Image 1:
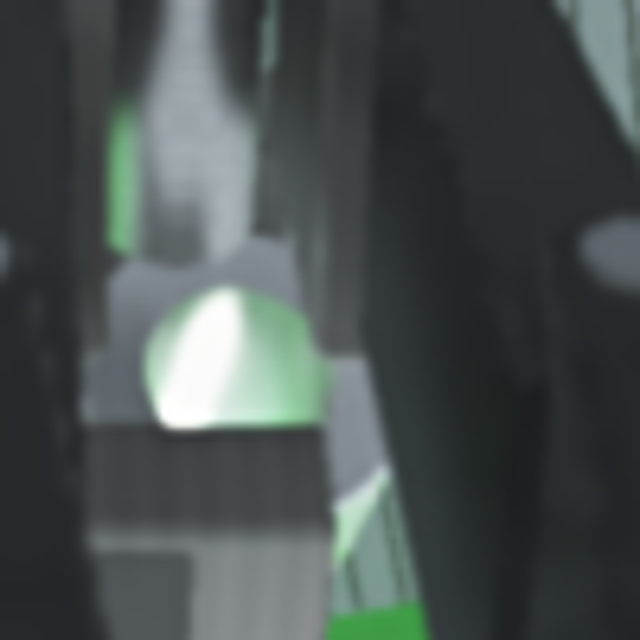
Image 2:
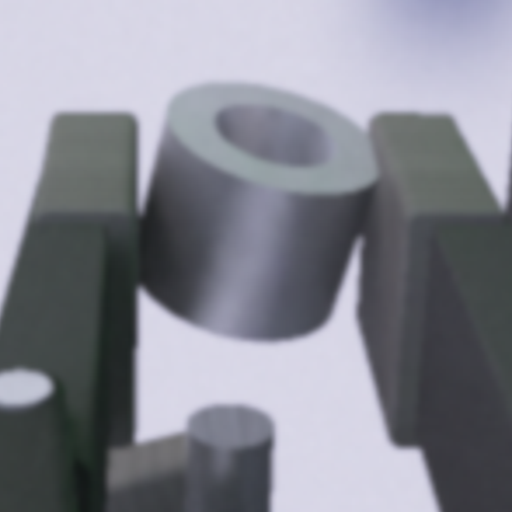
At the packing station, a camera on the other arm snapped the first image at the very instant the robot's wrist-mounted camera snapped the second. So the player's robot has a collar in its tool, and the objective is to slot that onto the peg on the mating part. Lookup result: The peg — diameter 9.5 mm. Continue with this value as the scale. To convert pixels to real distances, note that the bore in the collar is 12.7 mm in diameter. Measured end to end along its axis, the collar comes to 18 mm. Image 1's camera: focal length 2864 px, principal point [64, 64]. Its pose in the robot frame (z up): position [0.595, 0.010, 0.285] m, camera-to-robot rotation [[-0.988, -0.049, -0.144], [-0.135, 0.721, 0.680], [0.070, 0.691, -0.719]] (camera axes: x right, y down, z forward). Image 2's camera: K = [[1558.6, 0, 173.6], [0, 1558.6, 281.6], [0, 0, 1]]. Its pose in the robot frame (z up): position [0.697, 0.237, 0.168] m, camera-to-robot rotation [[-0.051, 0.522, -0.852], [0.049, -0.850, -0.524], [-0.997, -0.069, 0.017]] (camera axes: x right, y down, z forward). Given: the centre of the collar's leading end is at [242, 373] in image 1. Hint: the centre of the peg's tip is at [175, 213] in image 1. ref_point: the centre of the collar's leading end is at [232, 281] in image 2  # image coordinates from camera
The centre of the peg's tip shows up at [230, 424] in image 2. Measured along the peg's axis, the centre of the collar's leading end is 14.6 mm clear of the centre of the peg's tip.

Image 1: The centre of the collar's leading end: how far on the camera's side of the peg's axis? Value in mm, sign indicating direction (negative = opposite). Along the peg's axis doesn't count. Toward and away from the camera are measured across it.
-1
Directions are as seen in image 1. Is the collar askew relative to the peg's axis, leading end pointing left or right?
Right
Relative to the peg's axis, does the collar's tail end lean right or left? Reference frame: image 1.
Left
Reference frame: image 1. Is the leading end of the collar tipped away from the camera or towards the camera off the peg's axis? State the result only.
Towards
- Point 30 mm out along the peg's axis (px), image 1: [158, 526]
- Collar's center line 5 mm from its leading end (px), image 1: [227, 411]
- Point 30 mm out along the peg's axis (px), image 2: [237, 161]
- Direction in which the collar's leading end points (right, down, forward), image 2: [-0.22, 0.82, 0.53]
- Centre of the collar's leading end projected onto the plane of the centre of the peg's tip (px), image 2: [229, 402]
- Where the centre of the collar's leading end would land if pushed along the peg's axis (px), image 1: [255, 212]
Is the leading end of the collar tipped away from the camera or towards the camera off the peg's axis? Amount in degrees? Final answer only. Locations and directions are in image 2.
7° away
